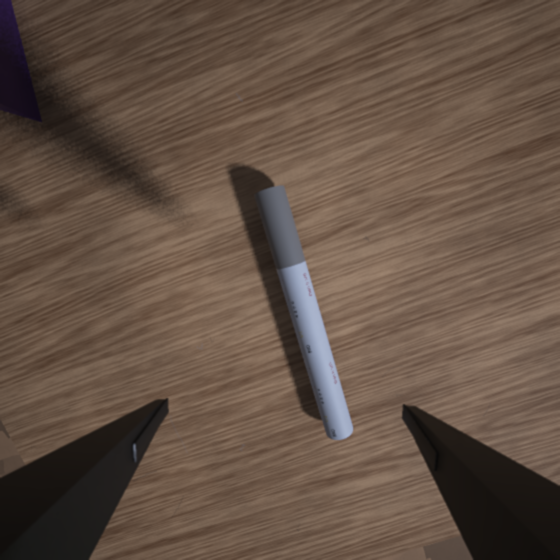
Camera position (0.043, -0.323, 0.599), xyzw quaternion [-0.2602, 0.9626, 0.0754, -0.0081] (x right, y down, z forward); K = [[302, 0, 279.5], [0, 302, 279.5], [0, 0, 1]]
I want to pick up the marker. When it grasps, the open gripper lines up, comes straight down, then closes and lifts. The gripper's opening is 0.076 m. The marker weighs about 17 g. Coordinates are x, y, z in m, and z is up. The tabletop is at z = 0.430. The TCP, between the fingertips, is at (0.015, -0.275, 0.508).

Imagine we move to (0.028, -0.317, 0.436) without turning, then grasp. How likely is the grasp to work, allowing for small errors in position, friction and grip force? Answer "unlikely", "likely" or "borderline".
likely

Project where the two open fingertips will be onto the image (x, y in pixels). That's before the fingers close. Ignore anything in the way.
(234, 258) and (376, 260)

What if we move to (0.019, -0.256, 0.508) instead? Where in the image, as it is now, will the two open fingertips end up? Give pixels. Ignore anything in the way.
(134, 442) and (361, 448)

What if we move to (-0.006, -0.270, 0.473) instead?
(236, 393) and (407, 397)

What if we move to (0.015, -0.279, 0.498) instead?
(186, 380) and (400, 385)
